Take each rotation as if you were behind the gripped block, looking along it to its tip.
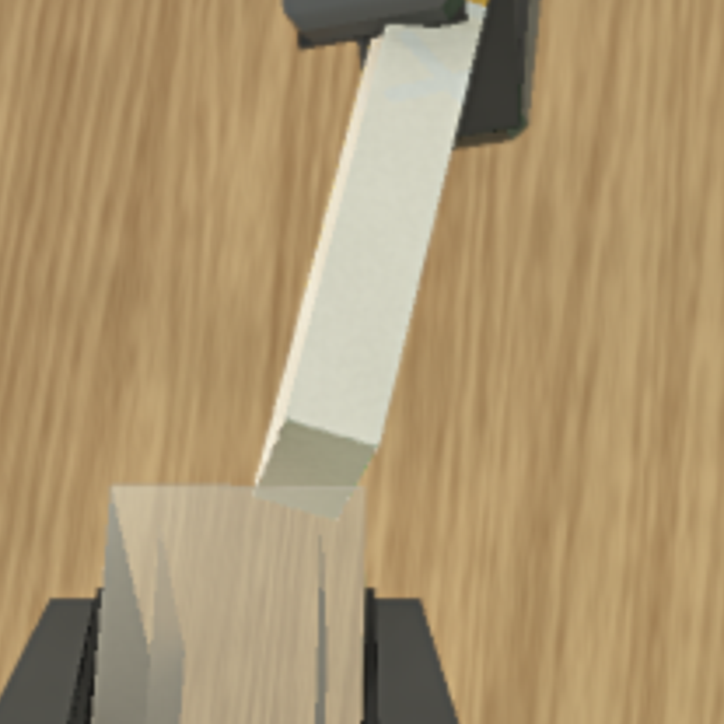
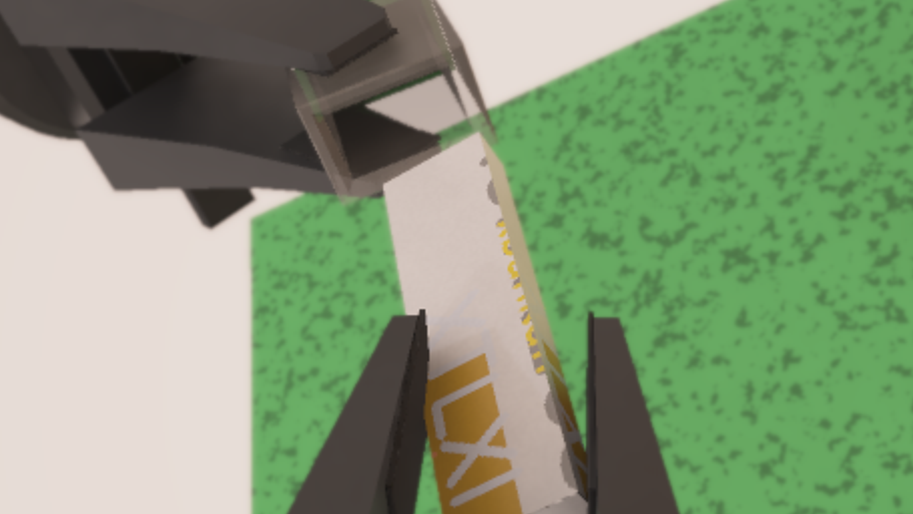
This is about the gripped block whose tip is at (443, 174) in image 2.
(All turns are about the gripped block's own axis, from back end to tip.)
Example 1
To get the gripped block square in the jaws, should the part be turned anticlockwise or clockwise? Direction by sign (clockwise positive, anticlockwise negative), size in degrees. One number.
26
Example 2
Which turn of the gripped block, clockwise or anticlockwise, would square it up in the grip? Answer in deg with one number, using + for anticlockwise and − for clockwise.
-26
